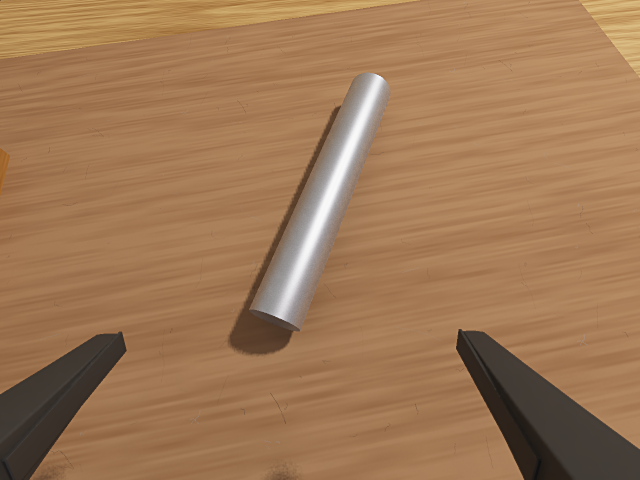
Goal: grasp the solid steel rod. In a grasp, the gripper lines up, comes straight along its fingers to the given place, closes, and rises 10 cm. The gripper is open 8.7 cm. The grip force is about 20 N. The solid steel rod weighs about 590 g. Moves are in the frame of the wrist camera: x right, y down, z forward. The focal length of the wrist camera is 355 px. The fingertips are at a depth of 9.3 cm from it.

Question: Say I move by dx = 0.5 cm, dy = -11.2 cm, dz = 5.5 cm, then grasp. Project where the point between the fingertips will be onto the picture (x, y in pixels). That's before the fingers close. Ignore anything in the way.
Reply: (313, 34)

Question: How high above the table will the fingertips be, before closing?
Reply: 7.6 cm

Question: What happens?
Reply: The fingers miss it, and close on air.

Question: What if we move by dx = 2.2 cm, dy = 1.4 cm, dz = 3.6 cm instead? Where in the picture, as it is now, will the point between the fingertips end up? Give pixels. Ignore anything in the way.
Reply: (357, 350)

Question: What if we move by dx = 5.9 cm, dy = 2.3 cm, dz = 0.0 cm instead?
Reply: (514, 427)

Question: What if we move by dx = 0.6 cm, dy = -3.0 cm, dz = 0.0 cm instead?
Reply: (311, 224)

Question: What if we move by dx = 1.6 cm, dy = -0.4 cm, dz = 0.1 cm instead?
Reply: (351, 323)

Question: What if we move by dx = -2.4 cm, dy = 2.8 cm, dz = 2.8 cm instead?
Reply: (225, 398)

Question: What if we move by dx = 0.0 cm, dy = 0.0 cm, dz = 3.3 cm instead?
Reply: (297, 313)
